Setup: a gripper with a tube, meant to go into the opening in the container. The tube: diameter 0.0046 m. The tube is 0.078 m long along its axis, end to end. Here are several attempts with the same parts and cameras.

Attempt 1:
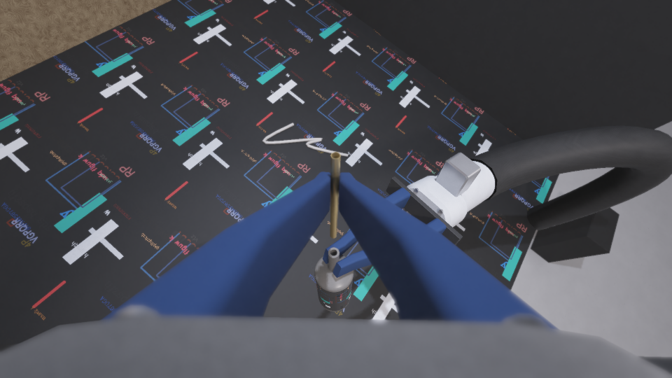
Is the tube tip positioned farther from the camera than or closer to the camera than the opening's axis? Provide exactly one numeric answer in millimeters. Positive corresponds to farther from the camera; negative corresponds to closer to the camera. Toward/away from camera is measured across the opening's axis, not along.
-4

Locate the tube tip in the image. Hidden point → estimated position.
(333, 235)

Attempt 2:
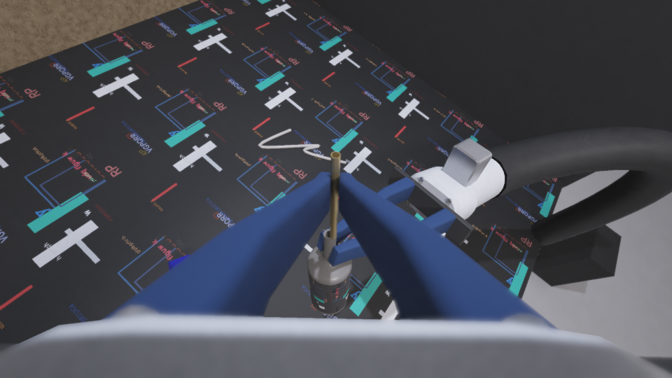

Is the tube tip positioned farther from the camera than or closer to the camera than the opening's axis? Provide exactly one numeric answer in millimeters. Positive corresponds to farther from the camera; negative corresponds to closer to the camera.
-2

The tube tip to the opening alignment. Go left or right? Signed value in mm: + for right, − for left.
-2

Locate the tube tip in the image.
(333, 236)

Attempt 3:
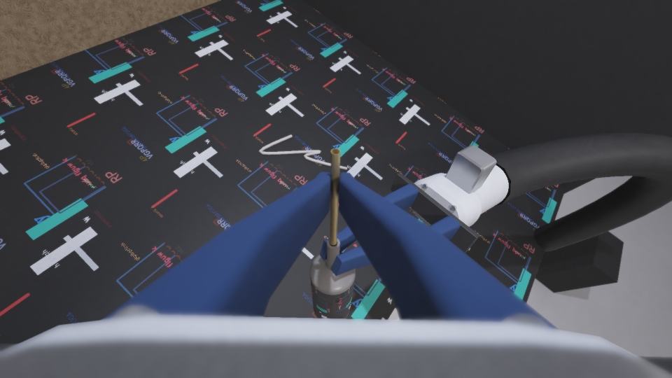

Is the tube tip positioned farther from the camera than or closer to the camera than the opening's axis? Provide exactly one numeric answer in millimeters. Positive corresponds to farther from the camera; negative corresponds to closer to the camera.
0

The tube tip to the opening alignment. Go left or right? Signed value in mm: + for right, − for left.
0

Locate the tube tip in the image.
(333, 242)

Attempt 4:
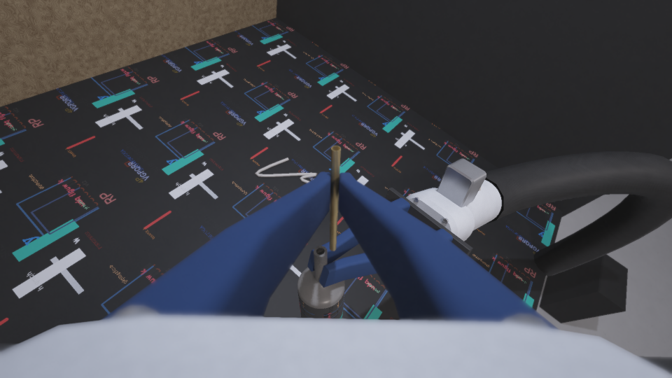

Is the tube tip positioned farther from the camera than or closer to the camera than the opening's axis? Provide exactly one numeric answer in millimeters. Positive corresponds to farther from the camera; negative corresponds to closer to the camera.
2

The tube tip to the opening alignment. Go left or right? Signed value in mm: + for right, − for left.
-8

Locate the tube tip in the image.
(332, 248)

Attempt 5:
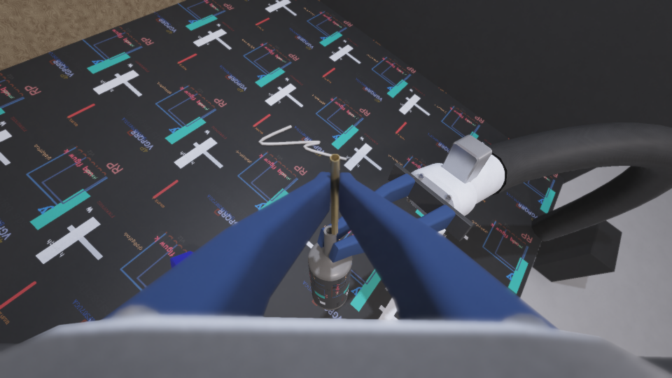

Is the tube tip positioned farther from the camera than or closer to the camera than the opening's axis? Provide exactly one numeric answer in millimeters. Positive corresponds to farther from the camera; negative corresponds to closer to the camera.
-1

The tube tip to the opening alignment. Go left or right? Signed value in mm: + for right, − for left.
-3

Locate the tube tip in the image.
(334, 232)

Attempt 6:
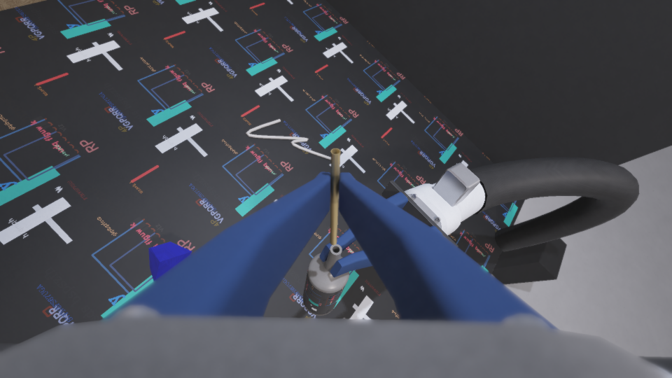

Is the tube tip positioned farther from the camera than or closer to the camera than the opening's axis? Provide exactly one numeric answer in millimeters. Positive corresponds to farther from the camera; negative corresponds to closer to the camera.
-7

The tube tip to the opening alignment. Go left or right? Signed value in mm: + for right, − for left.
3

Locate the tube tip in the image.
(333, 242)

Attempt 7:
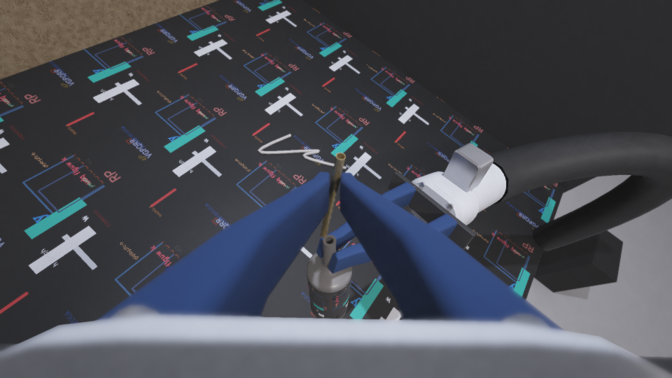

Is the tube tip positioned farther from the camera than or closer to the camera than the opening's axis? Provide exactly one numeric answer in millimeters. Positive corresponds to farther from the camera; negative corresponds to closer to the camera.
5

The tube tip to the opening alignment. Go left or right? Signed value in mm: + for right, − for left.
4

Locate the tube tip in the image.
(323, 234)

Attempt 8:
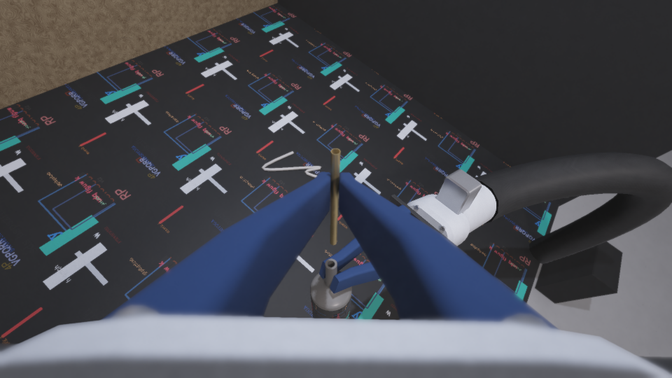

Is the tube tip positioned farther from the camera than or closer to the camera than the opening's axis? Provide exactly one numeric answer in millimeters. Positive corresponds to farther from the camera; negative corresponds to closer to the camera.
-1

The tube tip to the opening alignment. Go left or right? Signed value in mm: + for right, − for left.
-1

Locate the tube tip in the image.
(333, 242)
